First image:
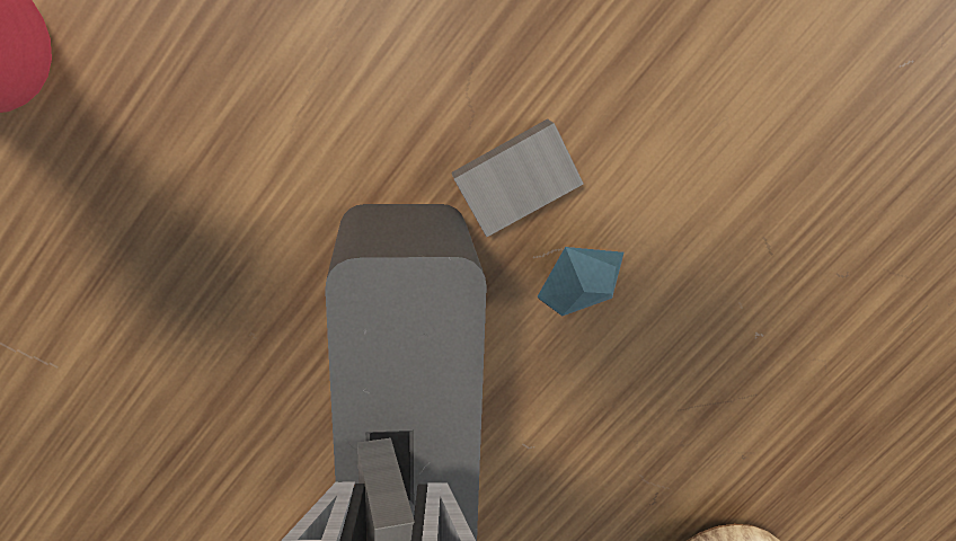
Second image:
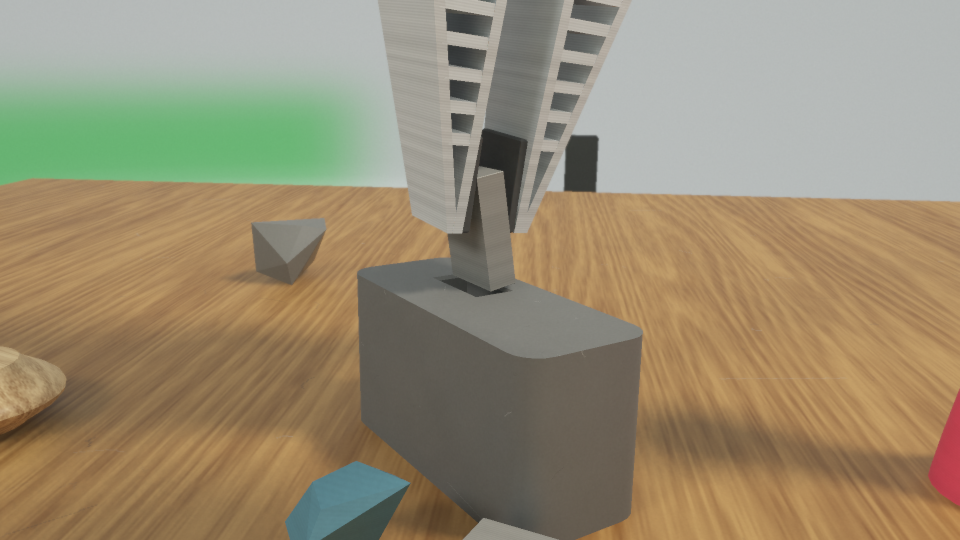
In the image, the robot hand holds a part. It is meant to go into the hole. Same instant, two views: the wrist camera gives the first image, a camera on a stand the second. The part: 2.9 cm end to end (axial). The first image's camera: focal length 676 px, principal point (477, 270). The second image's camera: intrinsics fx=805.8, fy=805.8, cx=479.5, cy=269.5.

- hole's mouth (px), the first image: (390, 469)
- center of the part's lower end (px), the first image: (374, 472)
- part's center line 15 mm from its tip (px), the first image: (384, 516)
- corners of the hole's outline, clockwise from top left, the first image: (369, 435), (410, 433), (410, 502), (371, 504)
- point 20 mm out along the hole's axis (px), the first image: (390, 531)
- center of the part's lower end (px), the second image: (483, 279)
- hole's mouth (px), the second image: (471, 284)
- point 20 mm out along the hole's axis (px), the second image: (472, 206)
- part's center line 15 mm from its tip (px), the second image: (476, 223)
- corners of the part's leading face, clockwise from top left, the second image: (453, 275), (477, 267), (515, 283), (490, 292)
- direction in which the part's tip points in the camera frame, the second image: [0.12, 0.93, 0.33]
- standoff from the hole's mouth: 0.8 mm
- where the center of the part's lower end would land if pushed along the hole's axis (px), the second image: (483, 282)
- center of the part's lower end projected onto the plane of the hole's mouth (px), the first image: (375, 470)
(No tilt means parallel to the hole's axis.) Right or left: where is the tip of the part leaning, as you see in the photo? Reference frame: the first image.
left
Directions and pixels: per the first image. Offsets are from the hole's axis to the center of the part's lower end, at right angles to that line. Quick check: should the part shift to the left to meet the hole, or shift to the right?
It should shift to the right.
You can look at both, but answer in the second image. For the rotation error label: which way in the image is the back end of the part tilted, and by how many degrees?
Left, 7°
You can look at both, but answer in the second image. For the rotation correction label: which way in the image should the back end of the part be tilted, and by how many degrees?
Right, 7°
